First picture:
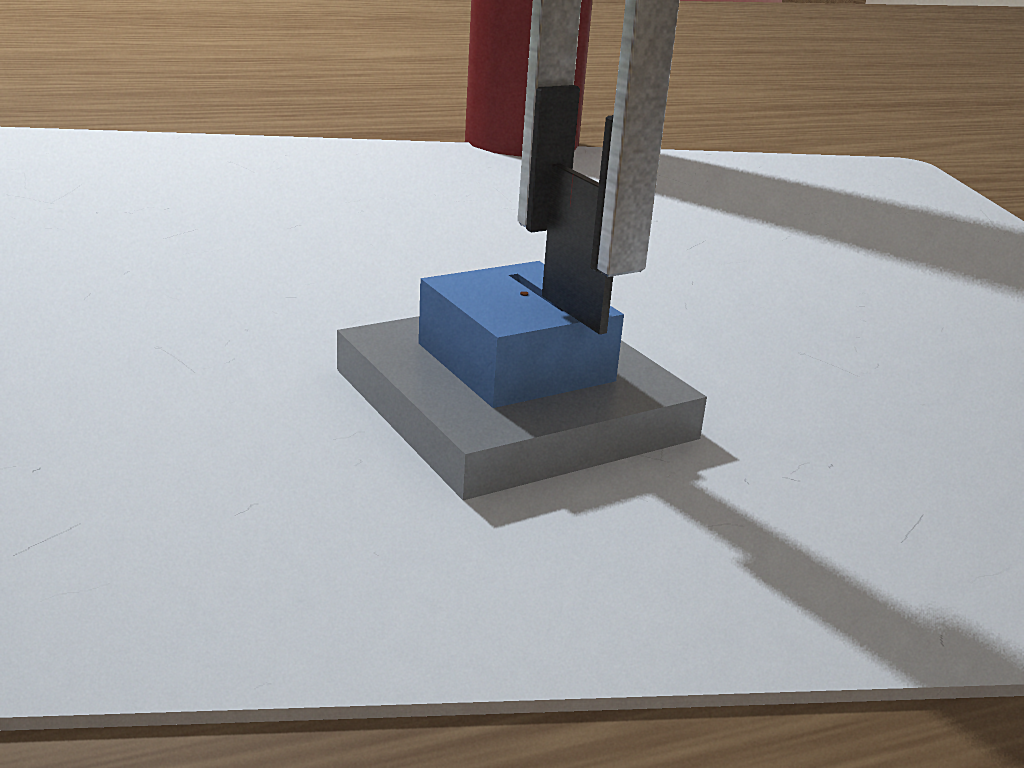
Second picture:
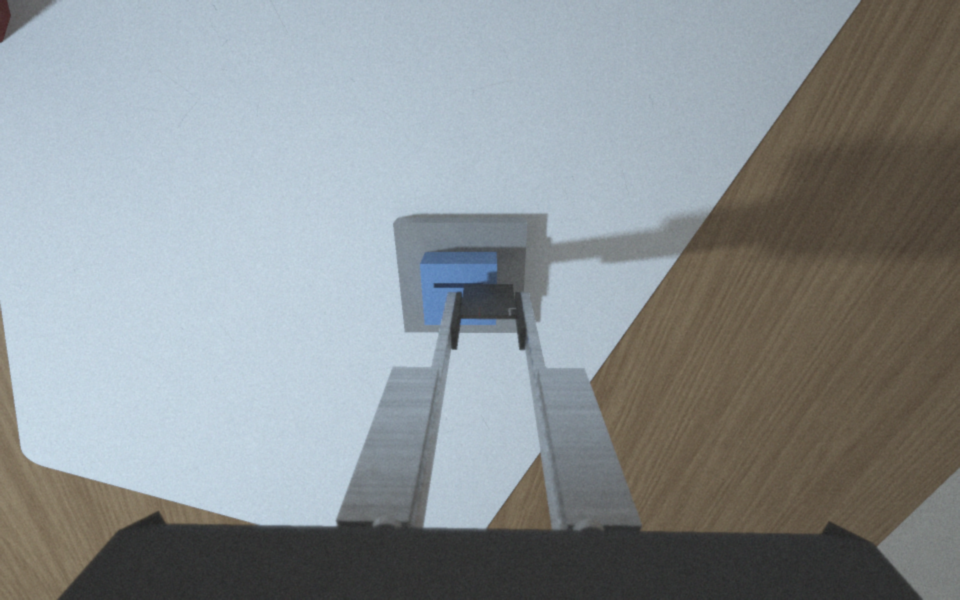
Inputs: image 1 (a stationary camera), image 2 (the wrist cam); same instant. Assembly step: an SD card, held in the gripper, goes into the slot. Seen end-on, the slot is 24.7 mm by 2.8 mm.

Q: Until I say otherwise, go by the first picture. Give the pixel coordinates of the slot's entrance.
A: (539, 291)

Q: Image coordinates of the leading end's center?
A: (573, 314)

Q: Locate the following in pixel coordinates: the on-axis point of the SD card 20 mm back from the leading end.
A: (581, 231)

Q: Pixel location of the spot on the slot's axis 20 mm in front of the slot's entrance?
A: (545, 211)

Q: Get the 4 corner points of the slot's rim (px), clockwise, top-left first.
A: (508, 275), (517, 273), (572, 309), (562, 311)

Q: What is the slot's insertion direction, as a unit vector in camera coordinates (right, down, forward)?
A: [-0.06, 0.89, 0.45]

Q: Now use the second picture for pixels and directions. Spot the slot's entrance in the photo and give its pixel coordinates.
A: (458, 285)

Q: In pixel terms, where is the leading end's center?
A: (488, 285)

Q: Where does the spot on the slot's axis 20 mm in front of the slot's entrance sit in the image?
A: (455, 303)

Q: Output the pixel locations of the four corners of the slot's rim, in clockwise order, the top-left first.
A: (433, 282), (483, 283), (483, 288), (433, 288)

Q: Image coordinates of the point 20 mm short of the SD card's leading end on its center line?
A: (488, 304)

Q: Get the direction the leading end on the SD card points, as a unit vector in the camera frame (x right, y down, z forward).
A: [0.02, -0.45, 0.90]

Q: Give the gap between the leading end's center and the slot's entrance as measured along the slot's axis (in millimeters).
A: 0 mm

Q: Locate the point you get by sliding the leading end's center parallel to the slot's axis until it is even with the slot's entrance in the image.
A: (488, 285)

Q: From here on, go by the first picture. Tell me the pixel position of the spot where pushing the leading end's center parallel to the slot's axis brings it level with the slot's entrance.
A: (573, 315)

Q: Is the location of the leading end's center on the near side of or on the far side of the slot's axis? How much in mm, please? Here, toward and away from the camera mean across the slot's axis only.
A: Near side, 12 mm

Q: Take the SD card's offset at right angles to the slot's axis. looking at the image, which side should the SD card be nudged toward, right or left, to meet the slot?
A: left
